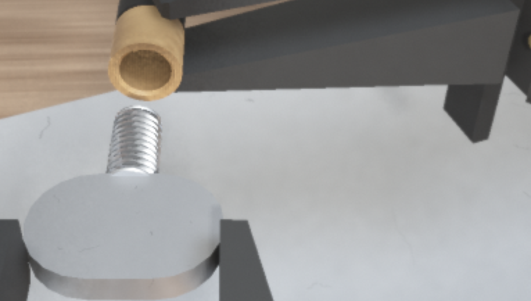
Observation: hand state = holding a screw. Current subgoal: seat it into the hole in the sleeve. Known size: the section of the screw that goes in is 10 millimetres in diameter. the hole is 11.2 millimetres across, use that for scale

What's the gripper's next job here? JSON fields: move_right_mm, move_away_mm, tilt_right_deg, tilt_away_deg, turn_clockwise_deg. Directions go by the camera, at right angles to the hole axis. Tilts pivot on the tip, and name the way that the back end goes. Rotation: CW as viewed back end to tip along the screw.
{"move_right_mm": 0.2, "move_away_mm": 0.0, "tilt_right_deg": 0, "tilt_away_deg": 0, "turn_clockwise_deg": 0}
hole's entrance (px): [145, 72]
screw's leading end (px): [138, 122]
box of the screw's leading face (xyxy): [114, 104, 162, 140]
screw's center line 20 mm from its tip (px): [129, 195]
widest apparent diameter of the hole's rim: 53 px
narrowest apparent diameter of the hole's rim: 41 px
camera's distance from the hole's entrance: 19.3 cm
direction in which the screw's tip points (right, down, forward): [0.01, -0.67, 0.74]
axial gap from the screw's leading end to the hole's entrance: 15.9 mm
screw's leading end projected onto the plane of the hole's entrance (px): [144, 72]
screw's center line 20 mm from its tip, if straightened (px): [130, 195]
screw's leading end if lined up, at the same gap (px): [139, 122]
